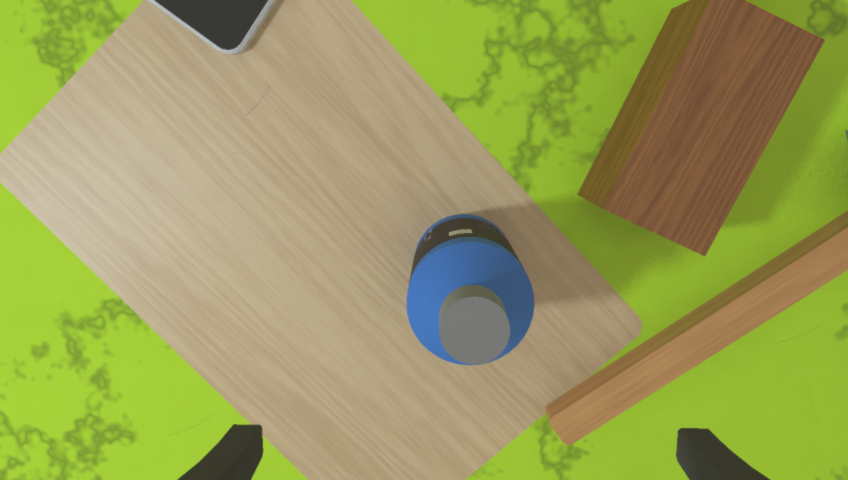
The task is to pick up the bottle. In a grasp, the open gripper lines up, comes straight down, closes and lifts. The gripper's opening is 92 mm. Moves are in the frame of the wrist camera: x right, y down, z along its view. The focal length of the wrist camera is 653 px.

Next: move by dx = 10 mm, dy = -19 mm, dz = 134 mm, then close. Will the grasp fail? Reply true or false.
false

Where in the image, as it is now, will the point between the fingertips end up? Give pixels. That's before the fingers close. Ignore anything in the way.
(469, 299)

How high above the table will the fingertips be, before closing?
100 mm

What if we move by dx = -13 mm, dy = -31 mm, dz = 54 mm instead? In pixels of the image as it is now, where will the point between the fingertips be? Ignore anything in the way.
(415, 283)

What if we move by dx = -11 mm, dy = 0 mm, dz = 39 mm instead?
(419, 398)

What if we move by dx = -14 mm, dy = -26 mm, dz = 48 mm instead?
(409, 304)

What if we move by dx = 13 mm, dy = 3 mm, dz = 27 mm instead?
(511, 419)

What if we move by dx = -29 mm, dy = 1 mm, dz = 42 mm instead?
(357, 401)
